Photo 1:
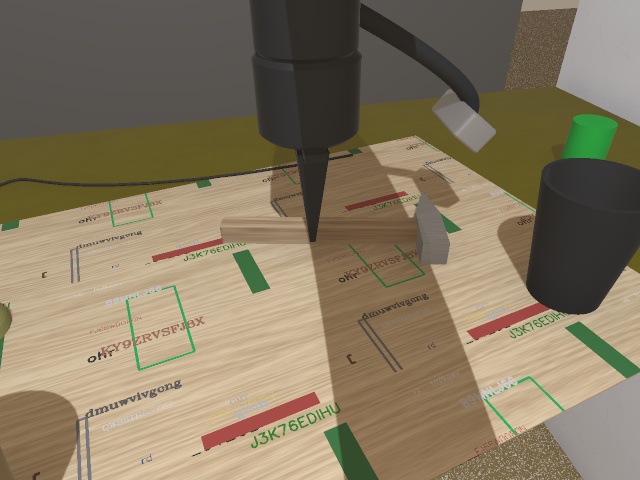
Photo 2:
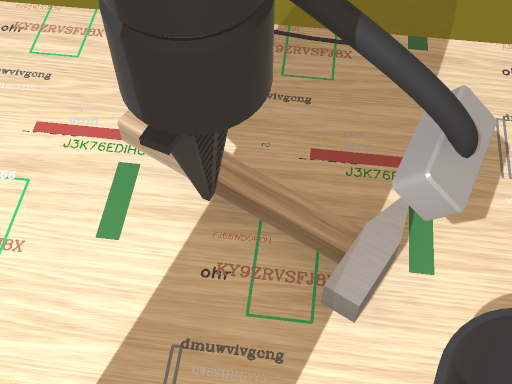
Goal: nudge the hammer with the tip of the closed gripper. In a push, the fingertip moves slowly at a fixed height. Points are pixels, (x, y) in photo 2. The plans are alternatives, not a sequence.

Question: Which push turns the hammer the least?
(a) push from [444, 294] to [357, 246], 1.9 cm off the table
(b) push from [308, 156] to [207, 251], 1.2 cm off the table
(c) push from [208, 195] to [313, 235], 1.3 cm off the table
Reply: (a)

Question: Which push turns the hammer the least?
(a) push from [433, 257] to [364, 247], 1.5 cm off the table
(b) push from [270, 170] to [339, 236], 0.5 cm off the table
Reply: (a)

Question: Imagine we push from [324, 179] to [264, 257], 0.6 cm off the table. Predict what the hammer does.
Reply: It slides, and turns counterclockwise by about 45° (seen from above).

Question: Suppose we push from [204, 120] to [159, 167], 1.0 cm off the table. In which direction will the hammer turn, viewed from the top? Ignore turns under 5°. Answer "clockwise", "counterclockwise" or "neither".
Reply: counterclockwise

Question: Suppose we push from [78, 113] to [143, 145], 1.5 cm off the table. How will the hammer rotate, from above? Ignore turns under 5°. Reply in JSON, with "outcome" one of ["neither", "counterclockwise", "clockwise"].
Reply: {"outcome": "neither"}

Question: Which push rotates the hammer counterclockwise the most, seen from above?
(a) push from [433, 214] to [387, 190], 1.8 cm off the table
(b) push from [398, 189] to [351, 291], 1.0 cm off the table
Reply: (a)
